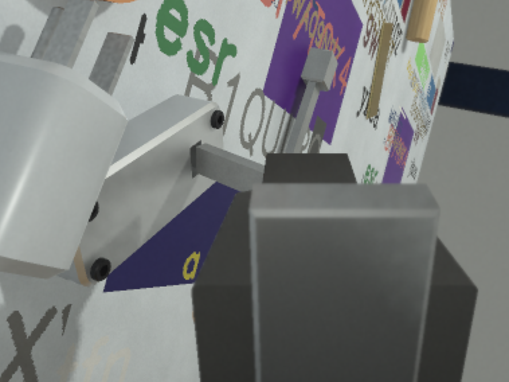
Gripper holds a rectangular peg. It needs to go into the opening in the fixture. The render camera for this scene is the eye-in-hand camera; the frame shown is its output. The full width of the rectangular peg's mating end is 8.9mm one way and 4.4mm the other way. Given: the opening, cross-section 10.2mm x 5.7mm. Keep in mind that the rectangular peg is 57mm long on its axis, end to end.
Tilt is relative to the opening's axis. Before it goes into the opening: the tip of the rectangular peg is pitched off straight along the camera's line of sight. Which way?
Away from the lens
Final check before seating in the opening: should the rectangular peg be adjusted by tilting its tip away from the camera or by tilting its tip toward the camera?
It should be adjusted by tilting its tip 9° toward the camera.
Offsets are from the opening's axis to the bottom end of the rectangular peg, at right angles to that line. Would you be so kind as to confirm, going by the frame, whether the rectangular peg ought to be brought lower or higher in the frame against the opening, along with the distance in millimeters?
Lower, 1 mm
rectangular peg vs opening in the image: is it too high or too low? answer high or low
high
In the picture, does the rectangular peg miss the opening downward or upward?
It misses upward in the picture.
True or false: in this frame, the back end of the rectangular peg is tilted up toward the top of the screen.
False
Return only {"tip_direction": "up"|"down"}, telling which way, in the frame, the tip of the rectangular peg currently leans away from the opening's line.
{"tip_direction": "up"}
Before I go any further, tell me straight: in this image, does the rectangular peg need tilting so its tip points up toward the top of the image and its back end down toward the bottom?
No
